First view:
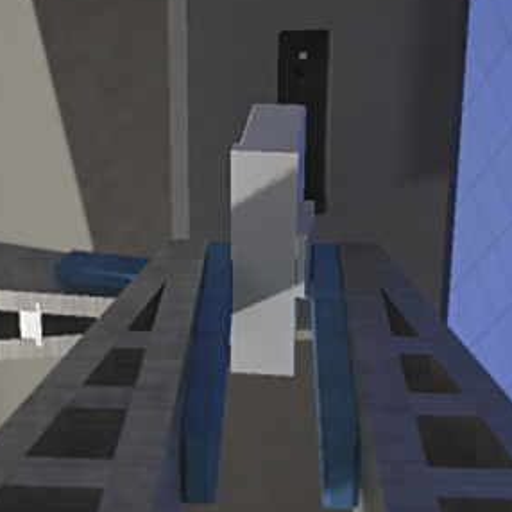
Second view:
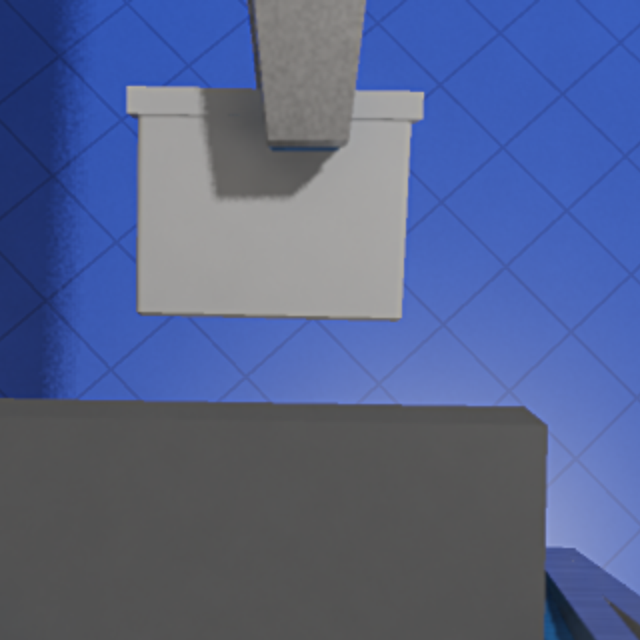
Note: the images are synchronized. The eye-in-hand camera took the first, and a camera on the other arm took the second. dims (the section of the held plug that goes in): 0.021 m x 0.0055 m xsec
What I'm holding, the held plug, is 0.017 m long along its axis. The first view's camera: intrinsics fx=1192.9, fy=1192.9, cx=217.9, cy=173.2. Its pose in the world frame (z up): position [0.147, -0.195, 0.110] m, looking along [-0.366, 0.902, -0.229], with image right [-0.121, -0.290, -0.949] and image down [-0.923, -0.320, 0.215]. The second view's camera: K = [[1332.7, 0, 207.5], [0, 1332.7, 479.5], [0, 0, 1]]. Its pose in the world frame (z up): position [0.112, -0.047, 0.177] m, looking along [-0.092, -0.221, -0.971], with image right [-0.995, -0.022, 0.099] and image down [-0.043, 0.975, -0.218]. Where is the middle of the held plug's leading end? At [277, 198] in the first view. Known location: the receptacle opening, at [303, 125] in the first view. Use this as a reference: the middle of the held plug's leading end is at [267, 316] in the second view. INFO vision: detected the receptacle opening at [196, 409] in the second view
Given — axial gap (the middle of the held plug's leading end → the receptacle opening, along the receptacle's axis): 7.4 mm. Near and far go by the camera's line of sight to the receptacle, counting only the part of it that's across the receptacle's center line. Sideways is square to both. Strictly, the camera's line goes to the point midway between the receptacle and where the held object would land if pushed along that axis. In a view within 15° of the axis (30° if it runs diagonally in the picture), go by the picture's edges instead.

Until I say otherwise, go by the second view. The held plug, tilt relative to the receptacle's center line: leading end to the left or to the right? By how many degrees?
0°
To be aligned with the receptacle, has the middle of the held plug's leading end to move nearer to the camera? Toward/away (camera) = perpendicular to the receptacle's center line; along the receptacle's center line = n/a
No
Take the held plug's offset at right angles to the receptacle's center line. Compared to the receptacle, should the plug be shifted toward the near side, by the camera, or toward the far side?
Toward the far side, 3.7 mm.
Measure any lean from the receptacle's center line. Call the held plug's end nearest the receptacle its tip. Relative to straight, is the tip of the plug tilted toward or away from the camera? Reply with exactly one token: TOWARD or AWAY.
AWAY
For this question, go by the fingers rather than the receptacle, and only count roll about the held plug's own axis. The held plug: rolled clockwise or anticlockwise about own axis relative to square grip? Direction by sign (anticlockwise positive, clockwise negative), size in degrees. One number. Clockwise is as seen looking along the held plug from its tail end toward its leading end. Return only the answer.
0
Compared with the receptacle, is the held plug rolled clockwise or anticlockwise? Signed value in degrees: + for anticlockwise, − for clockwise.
0
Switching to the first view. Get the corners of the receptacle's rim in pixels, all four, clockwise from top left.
[278, 30], [333, 29], [327, 214], [275, 216]
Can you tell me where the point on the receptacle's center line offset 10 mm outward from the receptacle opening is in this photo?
[316, 154]
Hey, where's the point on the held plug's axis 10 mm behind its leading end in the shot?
[269, 235]
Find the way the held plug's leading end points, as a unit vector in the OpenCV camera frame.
[0.12, -0.34, 0.93]
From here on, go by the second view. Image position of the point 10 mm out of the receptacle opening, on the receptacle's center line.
[198, 289]
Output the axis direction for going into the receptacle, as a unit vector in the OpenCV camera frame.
[-0.02, 1.00, 0.01]
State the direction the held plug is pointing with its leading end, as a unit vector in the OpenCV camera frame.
[-0.02, 0.98, 0.19]
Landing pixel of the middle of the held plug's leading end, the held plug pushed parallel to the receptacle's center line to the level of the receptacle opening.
[266, 408]
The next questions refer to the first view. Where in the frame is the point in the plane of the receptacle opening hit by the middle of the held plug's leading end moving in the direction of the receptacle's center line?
[270, 175]
